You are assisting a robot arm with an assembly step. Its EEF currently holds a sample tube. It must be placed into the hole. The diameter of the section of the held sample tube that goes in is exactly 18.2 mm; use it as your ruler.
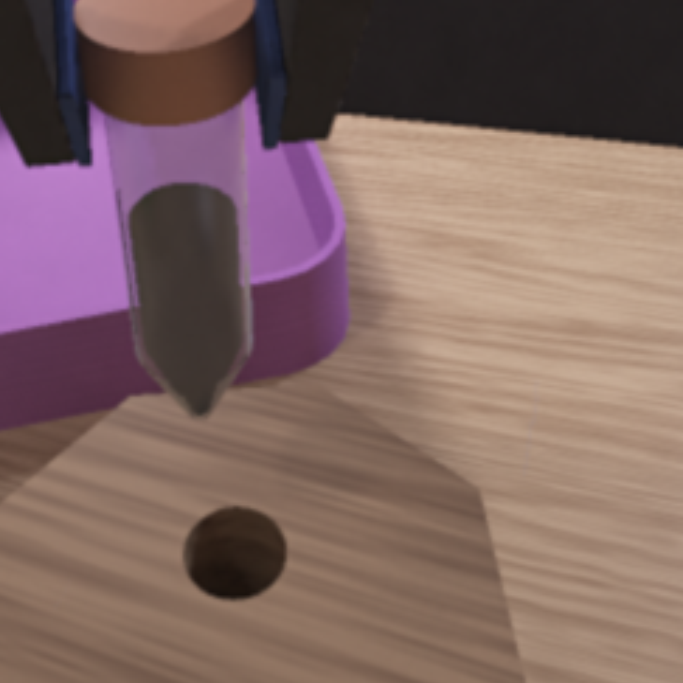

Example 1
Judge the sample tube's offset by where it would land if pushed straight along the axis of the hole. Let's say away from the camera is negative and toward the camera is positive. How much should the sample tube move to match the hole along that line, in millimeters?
+5.4 mm
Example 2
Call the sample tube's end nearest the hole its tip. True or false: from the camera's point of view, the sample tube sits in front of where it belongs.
False
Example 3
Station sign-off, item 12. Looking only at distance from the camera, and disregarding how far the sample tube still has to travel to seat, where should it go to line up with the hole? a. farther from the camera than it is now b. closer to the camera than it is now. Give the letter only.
b
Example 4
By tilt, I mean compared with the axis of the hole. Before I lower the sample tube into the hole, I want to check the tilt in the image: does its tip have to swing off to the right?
Yes
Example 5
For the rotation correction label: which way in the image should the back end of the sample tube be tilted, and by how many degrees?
Left, 4°
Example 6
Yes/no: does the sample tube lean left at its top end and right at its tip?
no
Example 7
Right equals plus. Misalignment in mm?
-1.6 mm
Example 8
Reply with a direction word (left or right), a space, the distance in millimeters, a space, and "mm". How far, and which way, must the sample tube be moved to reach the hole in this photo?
right 1.6 mm
